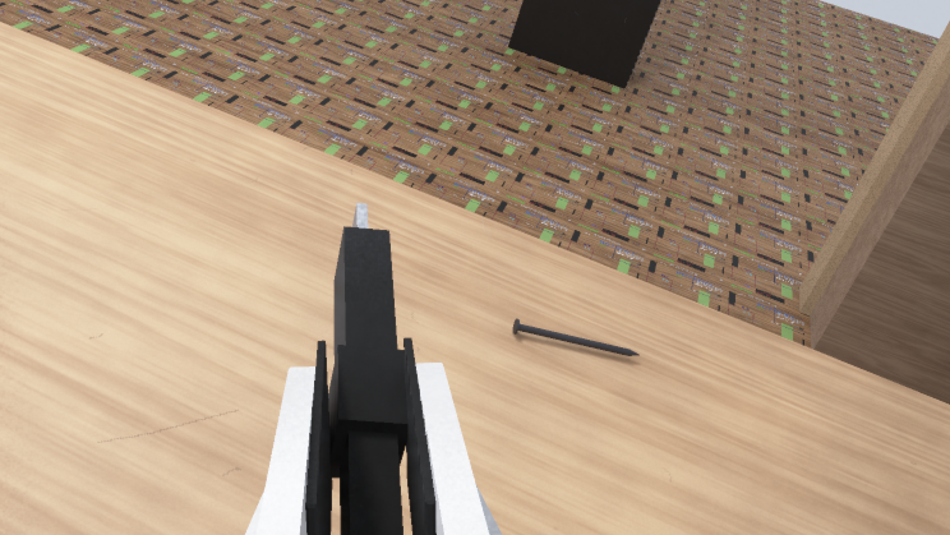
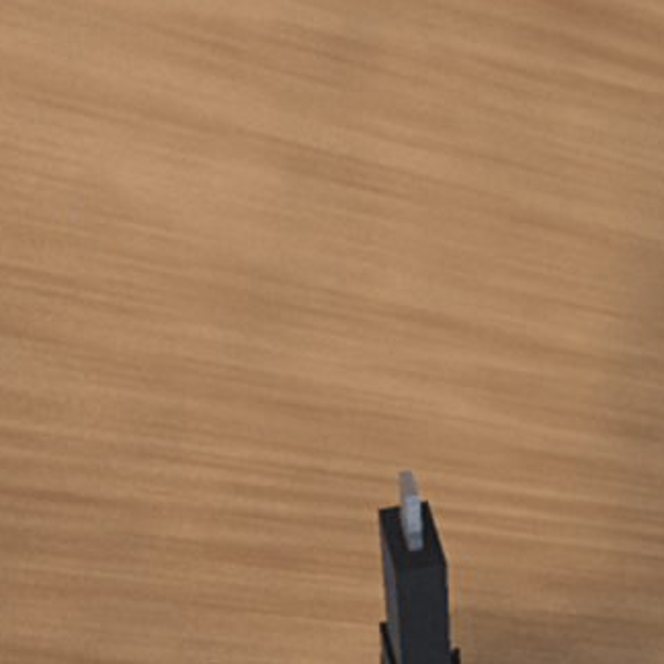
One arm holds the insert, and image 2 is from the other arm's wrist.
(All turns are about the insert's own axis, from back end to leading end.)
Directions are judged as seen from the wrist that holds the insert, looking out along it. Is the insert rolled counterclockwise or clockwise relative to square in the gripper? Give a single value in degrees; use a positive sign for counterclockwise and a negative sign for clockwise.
-10
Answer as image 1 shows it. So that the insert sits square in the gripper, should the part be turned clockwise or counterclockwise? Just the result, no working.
Counterclockwise
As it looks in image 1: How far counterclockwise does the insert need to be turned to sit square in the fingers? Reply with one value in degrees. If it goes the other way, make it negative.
+10
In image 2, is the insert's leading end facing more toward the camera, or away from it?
Toward
